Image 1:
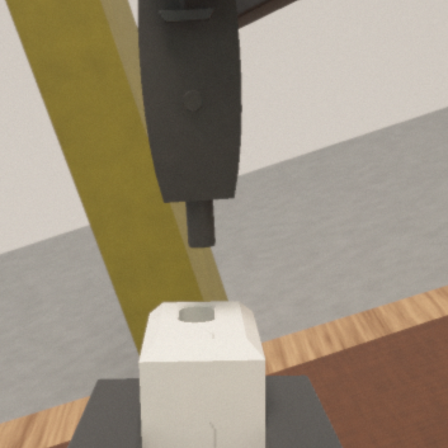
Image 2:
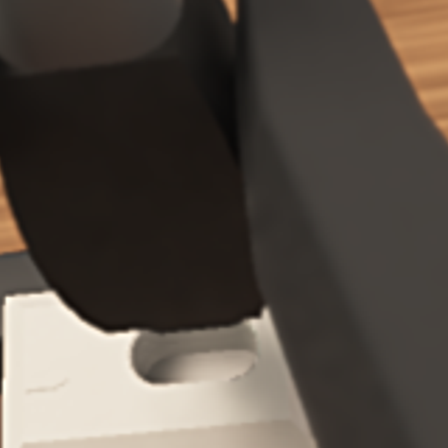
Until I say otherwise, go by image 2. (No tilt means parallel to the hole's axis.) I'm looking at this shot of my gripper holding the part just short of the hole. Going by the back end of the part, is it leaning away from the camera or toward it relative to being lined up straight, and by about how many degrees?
Away from the camera, 3°
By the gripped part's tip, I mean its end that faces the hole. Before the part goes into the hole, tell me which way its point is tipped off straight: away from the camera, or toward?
Toward
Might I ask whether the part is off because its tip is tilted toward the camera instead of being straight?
Yes
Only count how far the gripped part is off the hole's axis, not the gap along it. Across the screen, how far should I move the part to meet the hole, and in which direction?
1.1 mm to the left
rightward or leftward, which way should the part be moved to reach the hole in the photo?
leftward
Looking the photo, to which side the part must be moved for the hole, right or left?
Left
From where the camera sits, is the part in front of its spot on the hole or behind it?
in front
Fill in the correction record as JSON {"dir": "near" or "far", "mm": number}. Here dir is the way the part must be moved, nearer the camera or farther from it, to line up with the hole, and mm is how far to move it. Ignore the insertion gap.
{"dir": "far", "mm": 1.2}
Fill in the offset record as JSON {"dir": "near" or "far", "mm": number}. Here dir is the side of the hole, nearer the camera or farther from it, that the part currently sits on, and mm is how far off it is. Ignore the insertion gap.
{"dir": "near", "mm": 1.2}
